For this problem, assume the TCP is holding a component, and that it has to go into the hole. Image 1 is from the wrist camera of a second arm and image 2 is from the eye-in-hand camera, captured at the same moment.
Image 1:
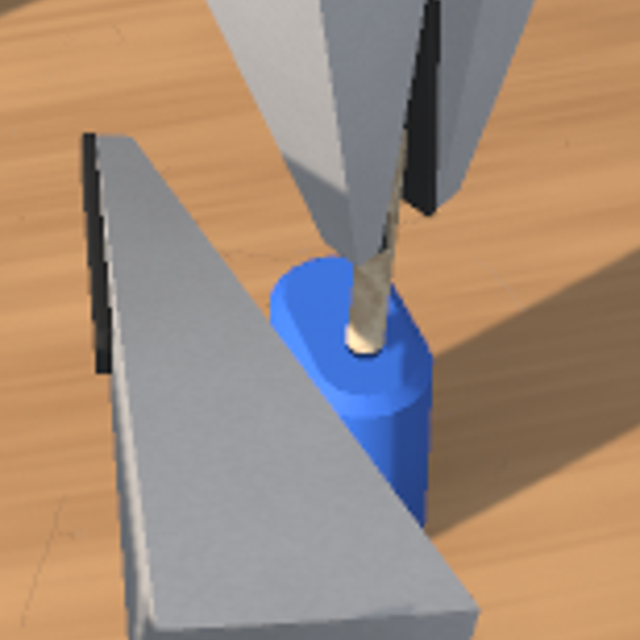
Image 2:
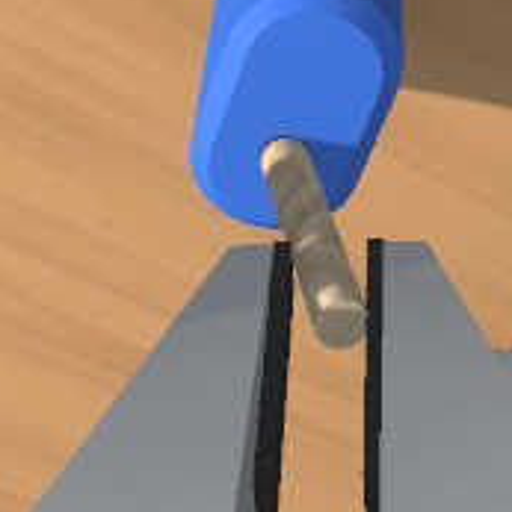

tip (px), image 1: [365, 341]
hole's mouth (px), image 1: [366, 344]
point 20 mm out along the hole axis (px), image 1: [364, 236]
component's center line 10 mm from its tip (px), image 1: [372, 278]
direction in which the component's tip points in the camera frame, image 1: [0.01, 0.84, 0.54]
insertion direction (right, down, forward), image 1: [0.13, 0.72, 0.68]
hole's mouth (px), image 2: [286, 157]
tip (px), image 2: [285, 160]
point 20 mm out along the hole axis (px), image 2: [276, 273]
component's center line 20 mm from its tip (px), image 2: [320, 260]
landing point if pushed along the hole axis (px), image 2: [285, 156]
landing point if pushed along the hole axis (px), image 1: [365, 344]
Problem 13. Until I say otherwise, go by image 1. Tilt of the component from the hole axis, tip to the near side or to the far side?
near side
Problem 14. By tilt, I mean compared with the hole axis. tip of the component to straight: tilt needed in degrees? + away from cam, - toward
+11°
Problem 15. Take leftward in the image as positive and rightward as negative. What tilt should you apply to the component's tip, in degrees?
-5°
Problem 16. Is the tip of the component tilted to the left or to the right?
The tip is tilted to the left.
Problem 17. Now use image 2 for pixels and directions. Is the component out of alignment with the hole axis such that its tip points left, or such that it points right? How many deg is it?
11° left
